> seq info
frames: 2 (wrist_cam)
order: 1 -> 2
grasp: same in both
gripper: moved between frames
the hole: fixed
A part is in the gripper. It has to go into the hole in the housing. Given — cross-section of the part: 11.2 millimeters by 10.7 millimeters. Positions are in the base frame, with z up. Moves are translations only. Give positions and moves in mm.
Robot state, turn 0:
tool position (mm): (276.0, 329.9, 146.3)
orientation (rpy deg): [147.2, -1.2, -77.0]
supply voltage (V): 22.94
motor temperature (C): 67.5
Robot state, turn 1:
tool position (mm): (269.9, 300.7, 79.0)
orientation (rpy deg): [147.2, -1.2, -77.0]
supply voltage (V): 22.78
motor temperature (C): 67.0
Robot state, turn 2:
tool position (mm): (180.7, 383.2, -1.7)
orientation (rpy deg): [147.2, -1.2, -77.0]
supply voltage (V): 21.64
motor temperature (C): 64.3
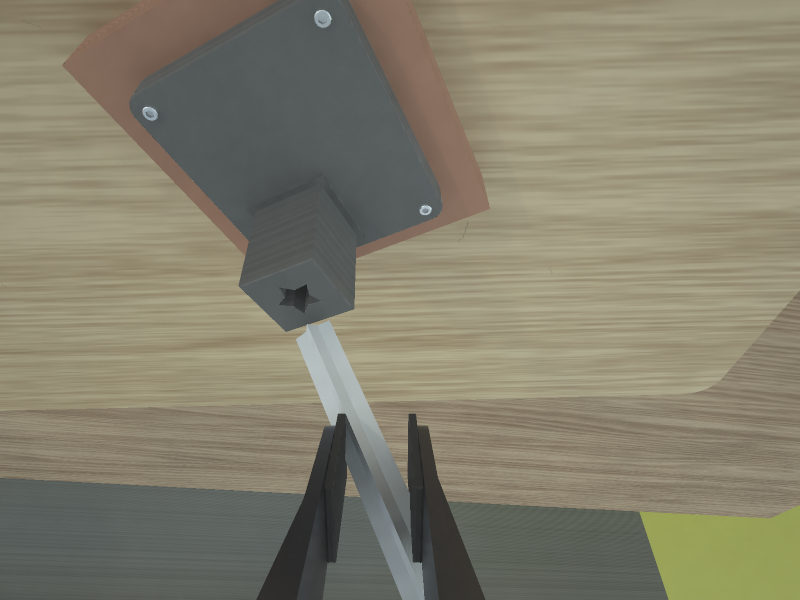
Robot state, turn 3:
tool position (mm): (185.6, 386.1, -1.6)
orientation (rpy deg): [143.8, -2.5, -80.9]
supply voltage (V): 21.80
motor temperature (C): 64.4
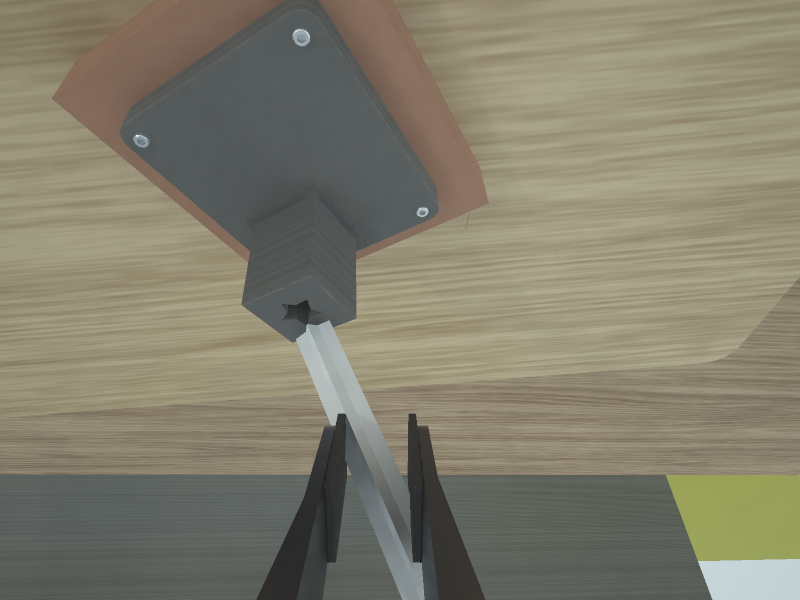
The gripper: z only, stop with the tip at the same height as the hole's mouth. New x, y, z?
(185.6, 386.1, -3.7)
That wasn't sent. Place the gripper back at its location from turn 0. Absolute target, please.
(276.0, 329.9, 146.3)
